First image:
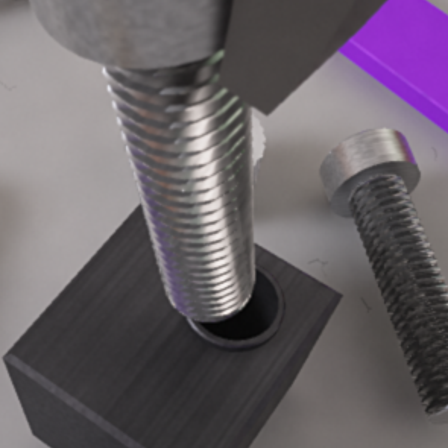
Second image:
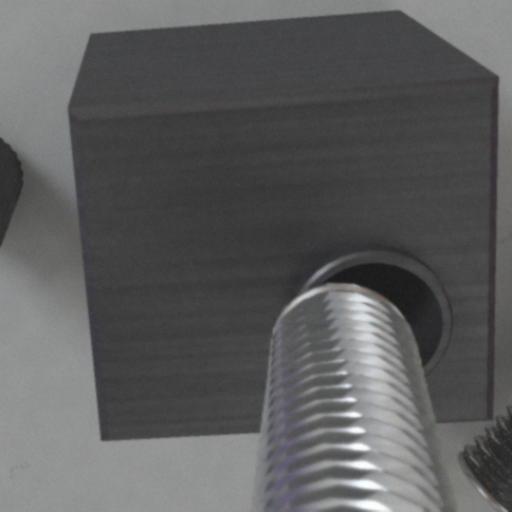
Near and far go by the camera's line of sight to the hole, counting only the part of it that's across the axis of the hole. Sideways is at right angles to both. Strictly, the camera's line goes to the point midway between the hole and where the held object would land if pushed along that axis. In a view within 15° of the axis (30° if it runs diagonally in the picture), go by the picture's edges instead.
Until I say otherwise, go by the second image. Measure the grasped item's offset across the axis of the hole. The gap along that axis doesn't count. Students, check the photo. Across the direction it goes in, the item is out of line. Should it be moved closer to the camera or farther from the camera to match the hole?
Farther
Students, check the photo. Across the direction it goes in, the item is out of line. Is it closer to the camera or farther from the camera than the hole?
Closer
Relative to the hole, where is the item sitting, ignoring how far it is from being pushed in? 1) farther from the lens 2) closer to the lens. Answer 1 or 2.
2
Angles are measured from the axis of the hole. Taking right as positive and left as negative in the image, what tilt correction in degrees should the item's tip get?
-7°
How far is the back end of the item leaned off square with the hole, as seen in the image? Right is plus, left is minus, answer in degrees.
-7°
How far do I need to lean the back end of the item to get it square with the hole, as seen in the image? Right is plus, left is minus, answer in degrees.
7°
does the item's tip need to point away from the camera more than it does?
no
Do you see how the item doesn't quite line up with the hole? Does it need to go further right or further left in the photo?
It needs to go further right.
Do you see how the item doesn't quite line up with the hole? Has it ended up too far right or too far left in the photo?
It's ended up too far left.
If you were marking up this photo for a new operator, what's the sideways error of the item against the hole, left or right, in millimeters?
Left, 4 mm
